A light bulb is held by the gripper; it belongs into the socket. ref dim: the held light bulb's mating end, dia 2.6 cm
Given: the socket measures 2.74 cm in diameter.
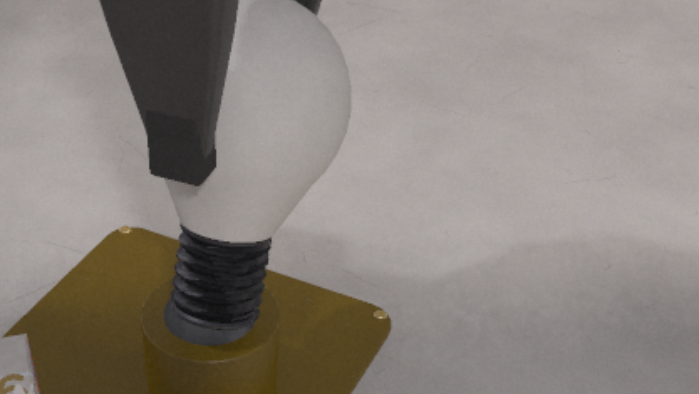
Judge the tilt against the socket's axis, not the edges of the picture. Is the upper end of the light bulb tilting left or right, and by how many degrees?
Right, 9 degrees
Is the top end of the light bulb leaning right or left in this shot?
Right.
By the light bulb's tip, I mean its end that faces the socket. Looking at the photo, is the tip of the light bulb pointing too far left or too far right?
It's pointing too far left.
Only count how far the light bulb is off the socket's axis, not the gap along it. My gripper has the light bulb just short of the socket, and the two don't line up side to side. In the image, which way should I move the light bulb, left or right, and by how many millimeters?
Left, 1.1 mm
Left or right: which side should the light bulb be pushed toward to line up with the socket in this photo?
left
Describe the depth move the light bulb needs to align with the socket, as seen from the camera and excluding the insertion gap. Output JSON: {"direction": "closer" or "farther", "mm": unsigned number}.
{"direction": "farther", "mm": 4.4}
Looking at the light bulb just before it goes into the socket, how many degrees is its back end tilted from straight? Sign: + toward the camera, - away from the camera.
-15°
